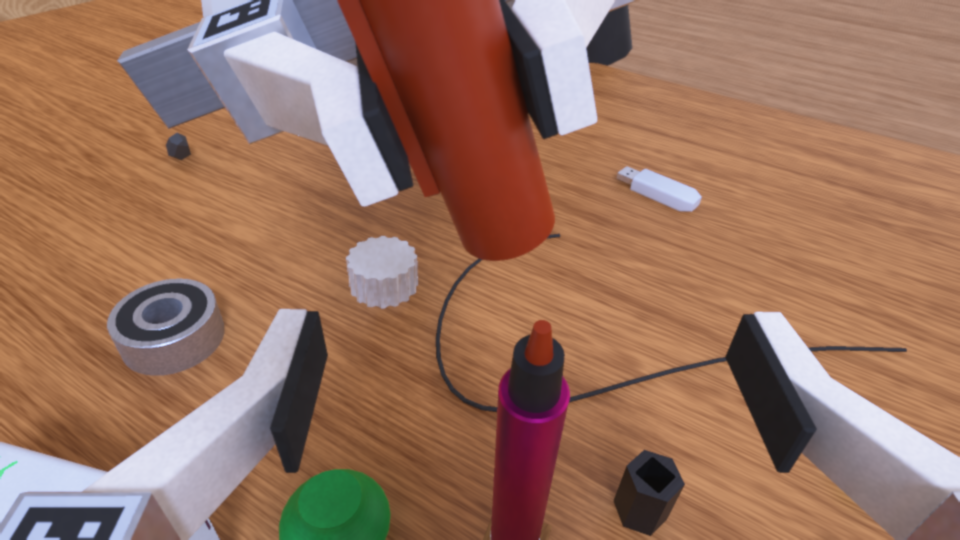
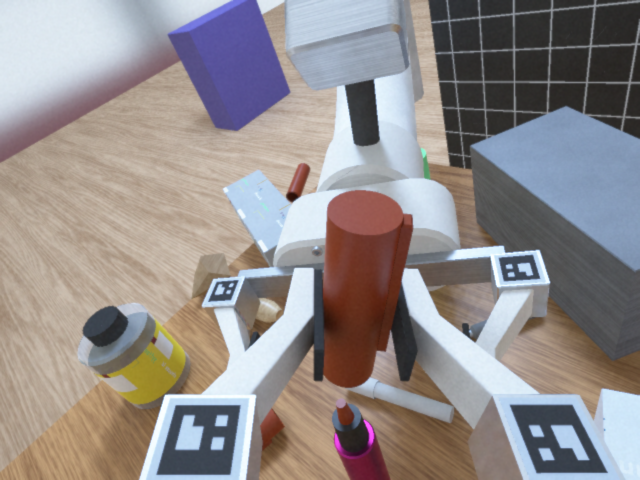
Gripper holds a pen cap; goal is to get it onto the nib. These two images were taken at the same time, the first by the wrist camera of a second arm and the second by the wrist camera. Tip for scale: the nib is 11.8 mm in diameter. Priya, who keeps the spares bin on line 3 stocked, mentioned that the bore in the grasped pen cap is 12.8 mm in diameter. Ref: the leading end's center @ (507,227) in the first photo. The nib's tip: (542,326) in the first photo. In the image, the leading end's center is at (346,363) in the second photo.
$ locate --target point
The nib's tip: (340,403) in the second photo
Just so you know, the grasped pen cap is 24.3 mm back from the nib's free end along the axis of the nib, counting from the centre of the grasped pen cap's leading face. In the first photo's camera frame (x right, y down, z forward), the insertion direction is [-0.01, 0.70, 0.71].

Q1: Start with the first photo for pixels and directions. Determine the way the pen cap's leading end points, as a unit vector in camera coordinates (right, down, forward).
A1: [0.28, 0.69, 0.66]
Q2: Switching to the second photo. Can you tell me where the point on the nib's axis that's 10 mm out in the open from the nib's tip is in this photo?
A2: (334,386)
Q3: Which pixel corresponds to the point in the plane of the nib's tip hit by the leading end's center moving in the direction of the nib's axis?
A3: (362,408)
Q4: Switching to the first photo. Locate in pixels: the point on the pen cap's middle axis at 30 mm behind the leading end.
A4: (451,62)
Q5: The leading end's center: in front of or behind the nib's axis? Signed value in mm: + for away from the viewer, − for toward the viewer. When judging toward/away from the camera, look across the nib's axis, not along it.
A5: 0.7
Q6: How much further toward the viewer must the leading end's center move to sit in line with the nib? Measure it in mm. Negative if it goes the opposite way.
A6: 0.7
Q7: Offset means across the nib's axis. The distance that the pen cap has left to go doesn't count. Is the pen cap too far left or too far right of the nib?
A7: left
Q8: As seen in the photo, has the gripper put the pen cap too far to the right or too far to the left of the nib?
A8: It has put it too far to the left.
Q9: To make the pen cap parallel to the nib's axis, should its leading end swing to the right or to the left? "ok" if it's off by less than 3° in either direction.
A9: Left
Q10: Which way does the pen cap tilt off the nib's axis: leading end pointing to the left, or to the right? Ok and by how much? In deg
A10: Right, 17°
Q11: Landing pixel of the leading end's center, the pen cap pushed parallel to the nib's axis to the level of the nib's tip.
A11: (502,320)
